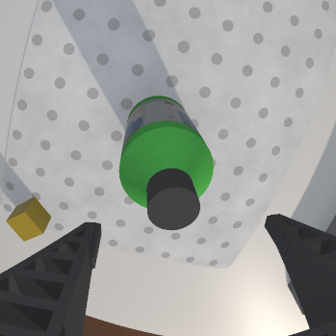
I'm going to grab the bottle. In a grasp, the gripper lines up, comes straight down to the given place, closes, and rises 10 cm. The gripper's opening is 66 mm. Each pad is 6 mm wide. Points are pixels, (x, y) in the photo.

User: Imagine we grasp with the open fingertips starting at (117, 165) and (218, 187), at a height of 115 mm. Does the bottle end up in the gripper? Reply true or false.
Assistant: true
